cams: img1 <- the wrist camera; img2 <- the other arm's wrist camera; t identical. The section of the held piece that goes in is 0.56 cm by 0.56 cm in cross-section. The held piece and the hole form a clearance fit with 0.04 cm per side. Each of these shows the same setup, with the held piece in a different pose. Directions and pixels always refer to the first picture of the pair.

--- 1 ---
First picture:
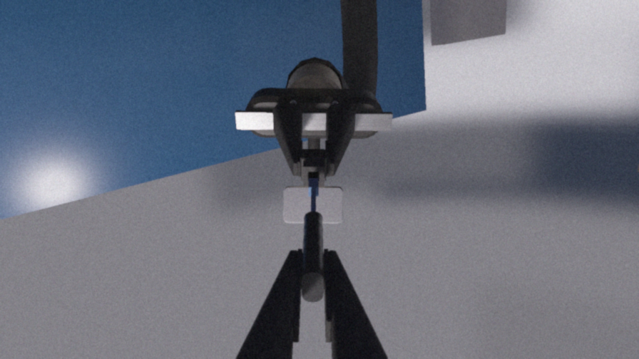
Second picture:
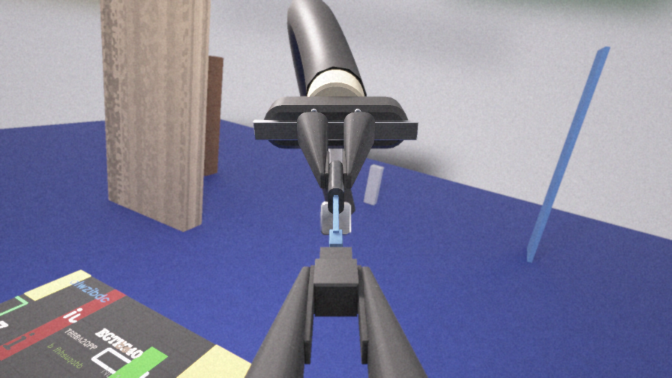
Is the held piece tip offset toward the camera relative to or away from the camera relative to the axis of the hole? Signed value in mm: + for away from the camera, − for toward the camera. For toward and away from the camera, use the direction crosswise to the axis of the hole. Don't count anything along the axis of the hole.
0.0
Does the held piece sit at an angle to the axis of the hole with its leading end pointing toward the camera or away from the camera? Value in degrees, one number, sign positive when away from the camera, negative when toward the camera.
0.0
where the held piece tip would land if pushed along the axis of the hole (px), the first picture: (313, 176)

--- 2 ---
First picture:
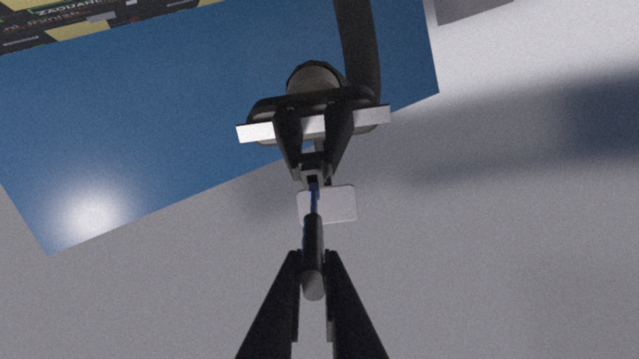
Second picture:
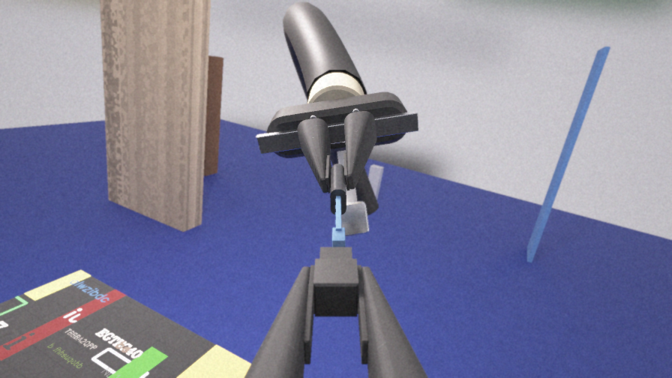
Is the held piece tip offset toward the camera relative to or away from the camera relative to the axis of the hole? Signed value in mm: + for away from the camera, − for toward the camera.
-0.5
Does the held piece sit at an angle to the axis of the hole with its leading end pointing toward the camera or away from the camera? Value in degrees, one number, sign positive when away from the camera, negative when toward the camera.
+2.4
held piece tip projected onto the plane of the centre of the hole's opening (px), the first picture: (314, 178)

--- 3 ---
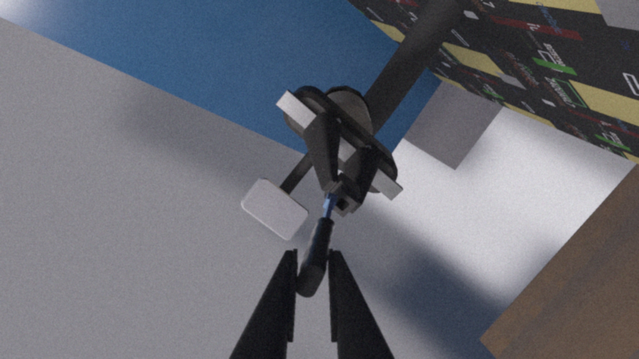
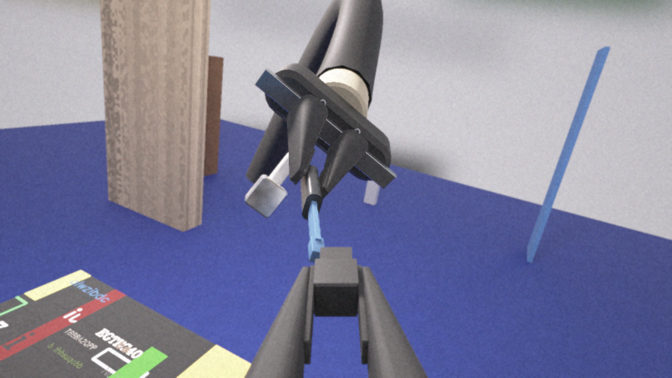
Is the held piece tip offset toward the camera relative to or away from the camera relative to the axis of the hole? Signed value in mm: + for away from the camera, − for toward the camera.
-4.3
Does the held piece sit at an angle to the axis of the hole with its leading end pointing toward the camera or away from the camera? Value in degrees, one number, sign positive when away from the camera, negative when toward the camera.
+4.2
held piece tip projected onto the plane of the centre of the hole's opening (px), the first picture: (331, 197)

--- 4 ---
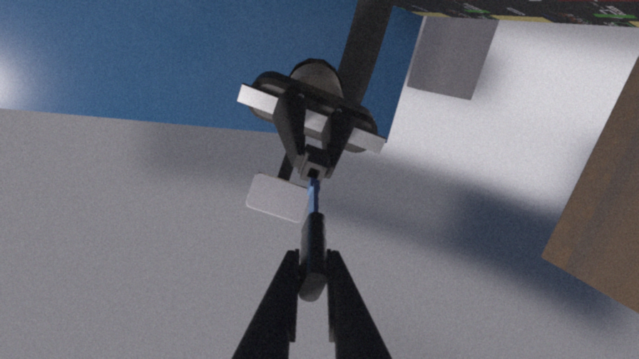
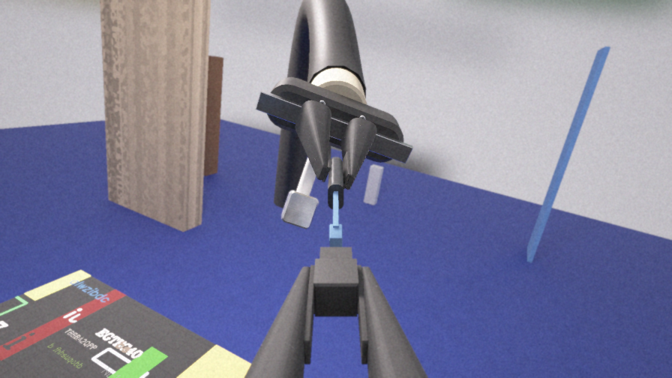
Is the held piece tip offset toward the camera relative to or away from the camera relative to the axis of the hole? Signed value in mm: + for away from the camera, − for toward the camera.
-0.2
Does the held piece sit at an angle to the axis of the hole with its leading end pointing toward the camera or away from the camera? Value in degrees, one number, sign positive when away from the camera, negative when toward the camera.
-0.2
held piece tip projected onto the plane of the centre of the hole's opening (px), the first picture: (313, 173)

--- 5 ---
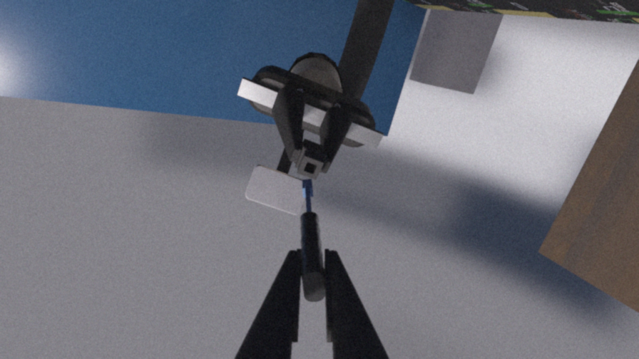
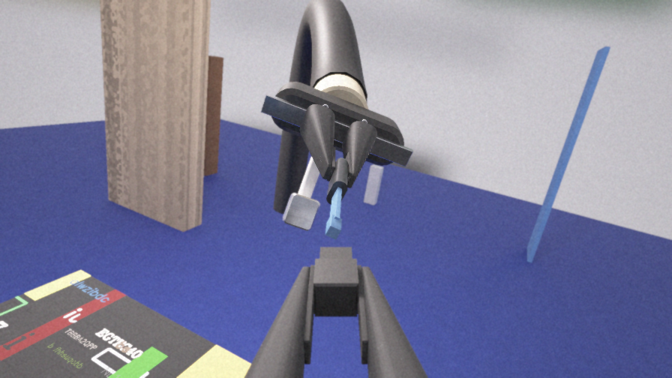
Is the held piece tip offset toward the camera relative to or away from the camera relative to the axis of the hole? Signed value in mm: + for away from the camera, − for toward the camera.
0.0
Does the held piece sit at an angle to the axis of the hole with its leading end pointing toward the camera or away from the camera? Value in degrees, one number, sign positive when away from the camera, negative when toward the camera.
+1.6
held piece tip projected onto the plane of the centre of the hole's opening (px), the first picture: (308, 168)

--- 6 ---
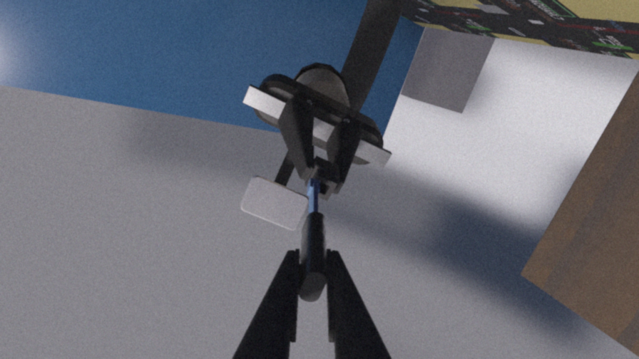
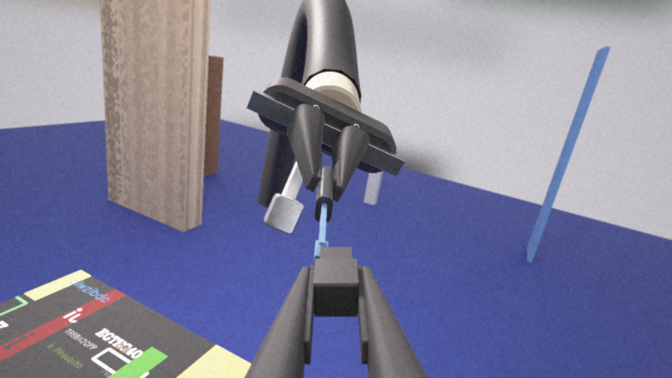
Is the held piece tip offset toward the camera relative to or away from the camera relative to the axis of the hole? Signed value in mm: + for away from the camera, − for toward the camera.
-3.8
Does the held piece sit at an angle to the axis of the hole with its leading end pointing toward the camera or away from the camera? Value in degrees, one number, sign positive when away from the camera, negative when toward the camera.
0.0
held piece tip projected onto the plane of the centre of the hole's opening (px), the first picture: (313, 182)
